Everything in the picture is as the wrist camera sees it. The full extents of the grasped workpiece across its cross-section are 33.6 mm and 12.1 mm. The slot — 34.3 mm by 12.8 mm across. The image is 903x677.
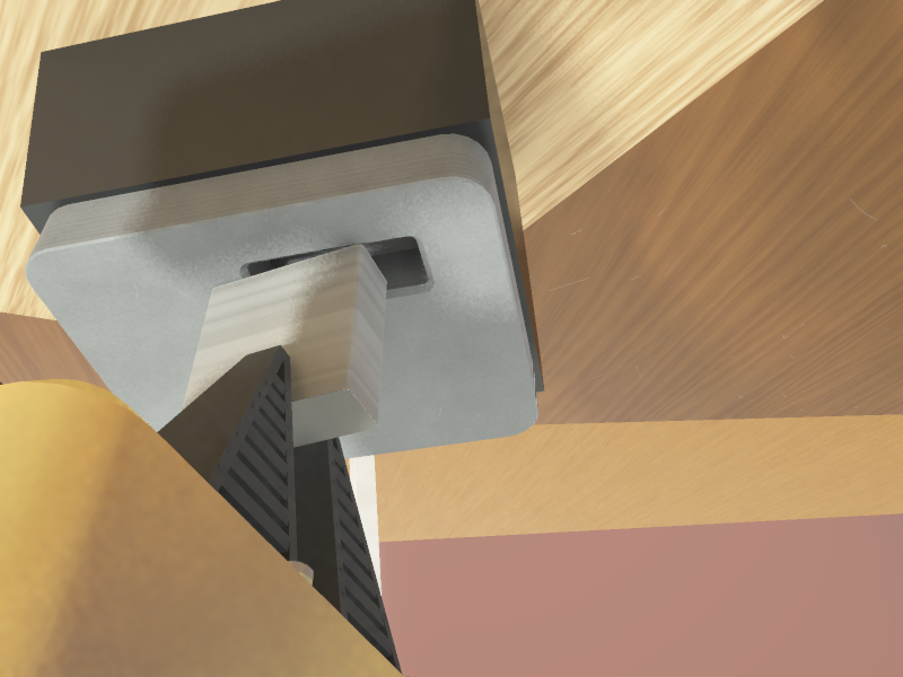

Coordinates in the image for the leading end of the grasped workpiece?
(299, 286)

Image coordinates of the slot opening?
(337, 278)

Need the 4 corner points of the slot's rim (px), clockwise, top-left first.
(243, 268), (414, 239), (429, 287), (267, 313)

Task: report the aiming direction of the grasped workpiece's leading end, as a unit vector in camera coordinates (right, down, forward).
[0.00, -0.76, 0.65]

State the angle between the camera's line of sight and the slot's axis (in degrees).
42.4

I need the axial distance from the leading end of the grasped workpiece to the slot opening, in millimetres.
1

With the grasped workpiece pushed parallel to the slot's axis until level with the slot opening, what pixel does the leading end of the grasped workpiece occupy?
(299, 283)

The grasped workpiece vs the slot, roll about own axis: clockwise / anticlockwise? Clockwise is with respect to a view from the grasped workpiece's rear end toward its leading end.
Anticlockwise

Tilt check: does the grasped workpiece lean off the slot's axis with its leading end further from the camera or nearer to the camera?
Nearer

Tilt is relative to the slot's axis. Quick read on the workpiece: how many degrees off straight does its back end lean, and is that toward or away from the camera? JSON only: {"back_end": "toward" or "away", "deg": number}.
{"back_end": "away", "deg": 3.3}

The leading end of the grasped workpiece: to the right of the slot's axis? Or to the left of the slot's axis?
Left

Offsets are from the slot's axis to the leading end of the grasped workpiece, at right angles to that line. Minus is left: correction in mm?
7 mm

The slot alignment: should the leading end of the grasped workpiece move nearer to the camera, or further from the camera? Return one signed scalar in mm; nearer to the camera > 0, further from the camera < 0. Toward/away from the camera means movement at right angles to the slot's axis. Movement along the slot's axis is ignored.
+3

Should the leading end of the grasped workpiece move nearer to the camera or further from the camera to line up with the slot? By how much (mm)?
3 mm nearer

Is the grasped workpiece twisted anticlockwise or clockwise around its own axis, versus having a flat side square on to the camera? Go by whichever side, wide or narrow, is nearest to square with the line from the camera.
Anticlockwise
